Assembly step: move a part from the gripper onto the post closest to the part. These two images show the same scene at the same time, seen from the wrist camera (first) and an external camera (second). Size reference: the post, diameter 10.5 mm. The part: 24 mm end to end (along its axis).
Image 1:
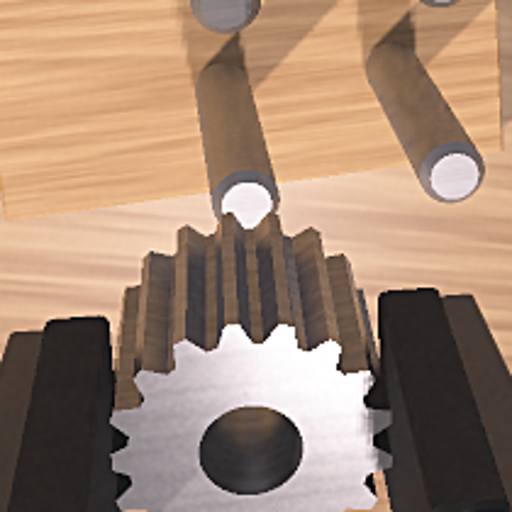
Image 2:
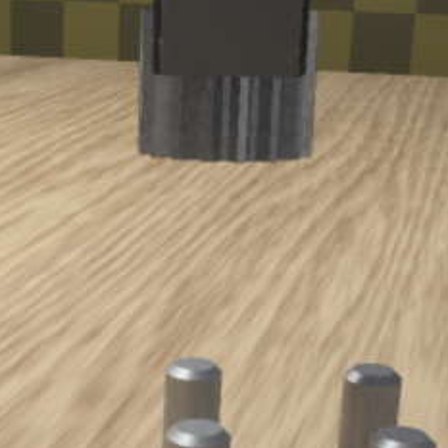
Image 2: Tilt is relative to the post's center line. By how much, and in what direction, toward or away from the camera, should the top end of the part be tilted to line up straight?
3° toward the camera

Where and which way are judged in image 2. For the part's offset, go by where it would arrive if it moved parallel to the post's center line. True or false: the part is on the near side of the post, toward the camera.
False

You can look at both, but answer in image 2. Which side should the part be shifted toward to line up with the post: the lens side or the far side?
the lens side

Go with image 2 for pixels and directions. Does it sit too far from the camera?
Yes.

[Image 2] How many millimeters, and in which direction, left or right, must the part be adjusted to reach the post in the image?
3.4 mm, left
